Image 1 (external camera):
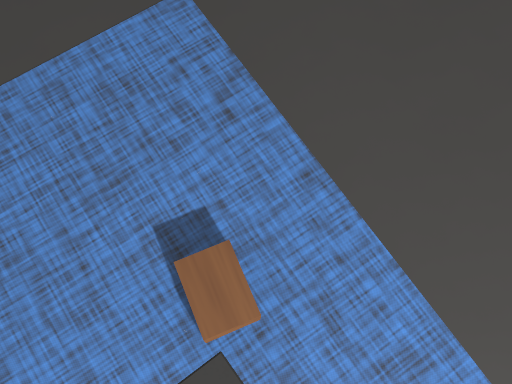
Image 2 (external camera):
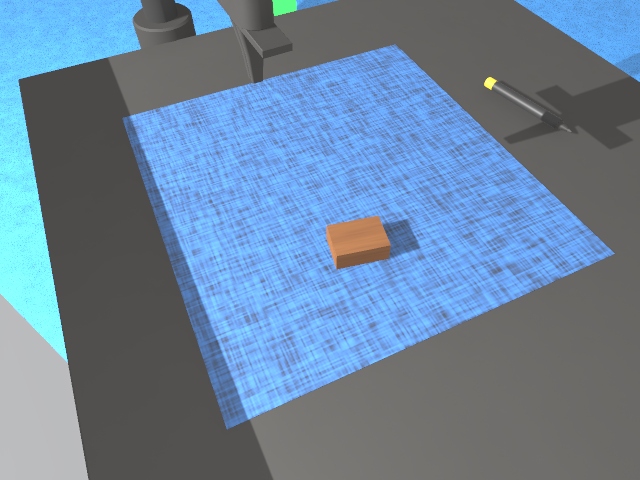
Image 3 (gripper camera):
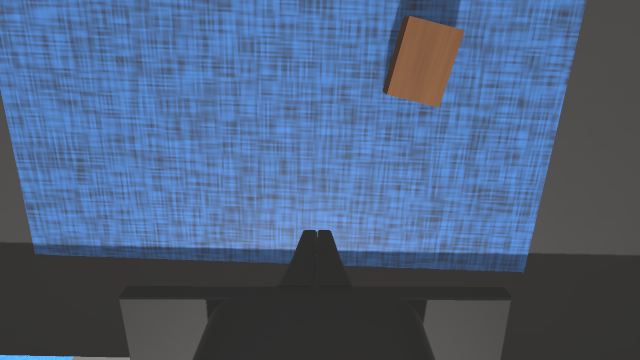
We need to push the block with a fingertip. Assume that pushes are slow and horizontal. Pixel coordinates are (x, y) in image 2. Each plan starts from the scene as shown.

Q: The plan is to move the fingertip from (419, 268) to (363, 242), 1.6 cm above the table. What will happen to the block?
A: It slides, and turns counterclockwise by about 15° (seen from above).

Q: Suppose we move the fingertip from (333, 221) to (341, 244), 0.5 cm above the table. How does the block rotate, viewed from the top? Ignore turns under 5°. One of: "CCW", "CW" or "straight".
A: CCW

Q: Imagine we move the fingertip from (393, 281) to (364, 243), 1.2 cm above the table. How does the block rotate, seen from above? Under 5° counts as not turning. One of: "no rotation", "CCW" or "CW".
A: CCW

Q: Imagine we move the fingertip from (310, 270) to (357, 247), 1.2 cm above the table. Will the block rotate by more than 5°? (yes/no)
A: yes

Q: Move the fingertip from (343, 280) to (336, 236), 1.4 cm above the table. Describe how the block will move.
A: It slides, and turns clockwise by about 50° (seen from above).

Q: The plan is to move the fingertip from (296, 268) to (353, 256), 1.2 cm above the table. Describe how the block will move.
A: It slides, and turns counterclockwise by about 25° (seen from above).

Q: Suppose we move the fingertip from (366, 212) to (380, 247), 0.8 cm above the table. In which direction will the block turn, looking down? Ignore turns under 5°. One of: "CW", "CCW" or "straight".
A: CW

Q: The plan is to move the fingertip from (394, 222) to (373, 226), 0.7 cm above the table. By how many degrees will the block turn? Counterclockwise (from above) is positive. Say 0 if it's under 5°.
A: 10
